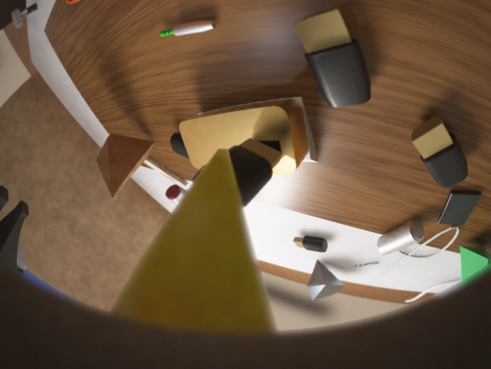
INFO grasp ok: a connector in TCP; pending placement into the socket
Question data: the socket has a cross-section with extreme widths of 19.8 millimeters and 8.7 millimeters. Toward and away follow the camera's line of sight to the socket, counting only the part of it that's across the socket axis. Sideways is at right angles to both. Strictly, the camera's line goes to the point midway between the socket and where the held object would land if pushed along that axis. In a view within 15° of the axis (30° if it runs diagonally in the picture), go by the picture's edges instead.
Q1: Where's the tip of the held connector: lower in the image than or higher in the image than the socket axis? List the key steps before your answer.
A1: Leading end at (264, 151), socket at (262, 149)
Gap along the axis ≈ 1.2 mm
Pushed straight in, it lands at (265, 150)
Its miss has a component of 2.3 px down in the image
Scale that way ≈ 1.93 px/mm
Offset = 2.3 / 1.93 = 1.2 mm
Answer: Lower

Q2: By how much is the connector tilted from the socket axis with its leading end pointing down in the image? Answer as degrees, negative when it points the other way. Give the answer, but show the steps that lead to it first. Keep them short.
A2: Leading end at (264, 151)
20 mm back along its center line: (243, 169)
If it were straight, that would be at (243, 169)
The difference has a component of 0.0 px up in the image
At about 2.28 px/mm, that's 0.0 / 2.28 = 0.0 mm
Its rear end leans asin(0.0 / 20) = 0° that way
Answer: 0

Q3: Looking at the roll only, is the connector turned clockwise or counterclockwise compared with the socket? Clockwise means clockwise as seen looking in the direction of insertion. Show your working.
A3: Across its leading end, its midline runs from (248, 144) to (280, 159)
Matched to the socket, that would run from (249, 151) to (281, 151)
So it's rolled about 27° clockwise
Answer: Clockwise

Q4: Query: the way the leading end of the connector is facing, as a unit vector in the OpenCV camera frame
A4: [0.54, -0.51, 0.67]

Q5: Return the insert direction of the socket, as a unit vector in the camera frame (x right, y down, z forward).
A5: [0.54, -0.51, 0.67]

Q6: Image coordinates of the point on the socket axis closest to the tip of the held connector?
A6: (261, 150)
